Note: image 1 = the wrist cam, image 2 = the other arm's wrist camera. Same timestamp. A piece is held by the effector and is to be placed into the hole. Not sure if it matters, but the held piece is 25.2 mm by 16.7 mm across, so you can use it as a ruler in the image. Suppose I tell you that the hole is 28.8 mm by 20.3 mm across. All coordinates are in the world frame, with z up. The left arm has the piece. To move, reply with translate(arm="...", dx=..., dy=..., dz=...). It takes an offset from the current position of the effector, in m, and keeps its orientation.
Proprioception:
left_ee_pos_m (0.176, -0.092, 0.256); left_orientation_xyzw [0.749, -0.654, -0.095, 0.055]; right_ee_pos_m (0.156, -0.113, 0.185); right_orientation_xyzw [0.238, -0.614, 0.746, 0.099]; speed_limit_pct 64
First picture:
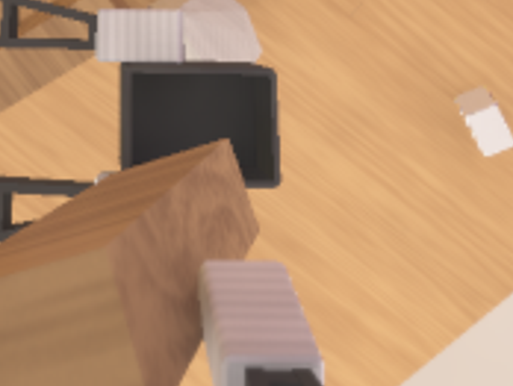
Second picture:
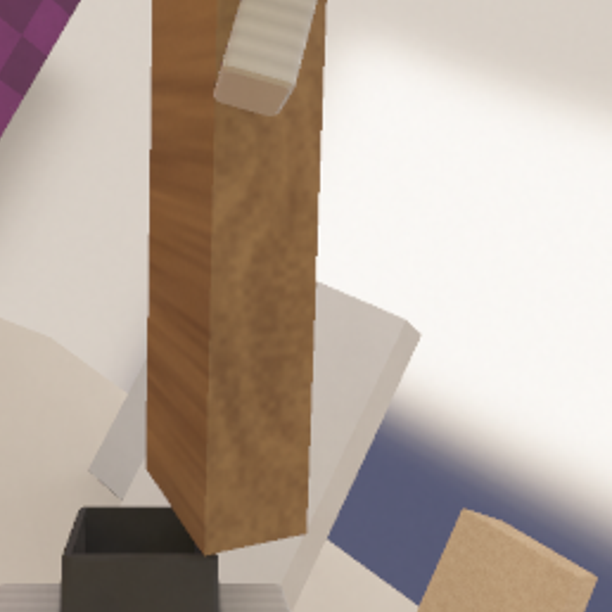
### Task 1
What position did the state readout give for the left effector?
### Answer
(0.176, -0.092, 0.256)
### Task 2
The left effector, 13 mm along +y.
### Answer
translate(arm="left", dx=0.000, dy=0.013, dz=0.000)
